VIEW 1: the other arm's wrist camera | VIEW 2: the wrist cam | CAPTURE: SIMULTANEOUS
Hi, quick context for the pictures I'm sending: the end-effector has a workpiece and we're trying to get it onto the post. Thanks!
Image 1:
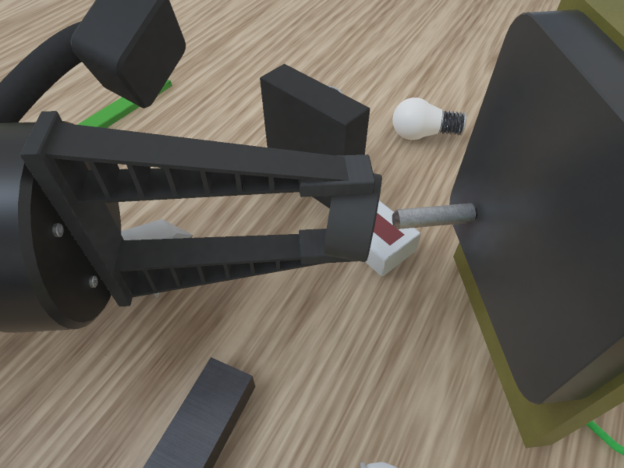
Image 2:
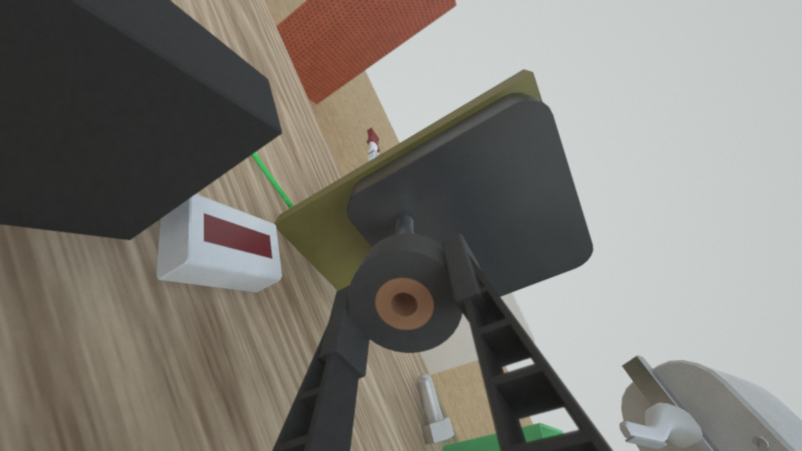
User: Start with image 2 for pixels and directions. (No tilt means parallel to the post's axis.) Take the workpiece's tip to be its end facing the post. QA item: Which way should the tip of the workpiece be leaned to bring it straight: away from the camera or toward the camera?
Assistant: The tip should be leaned 16° toward the camera.

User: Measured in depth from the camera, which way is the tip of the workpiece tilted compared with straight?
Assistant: Away from the camera

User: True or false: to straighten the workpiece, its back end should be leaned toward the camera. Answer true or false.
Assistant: false

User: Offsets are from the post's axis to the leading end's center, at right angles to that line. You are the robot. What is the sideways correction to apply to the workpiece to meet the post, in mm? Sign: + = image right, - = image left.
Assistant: -1.3 mm

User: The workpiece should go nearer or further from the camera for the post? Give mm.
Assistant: Further, 0.8 mm.

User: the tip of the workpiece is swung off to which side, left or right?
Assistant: right

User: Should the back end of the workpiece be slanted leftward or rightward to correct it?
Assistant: It should be slanted rightward.
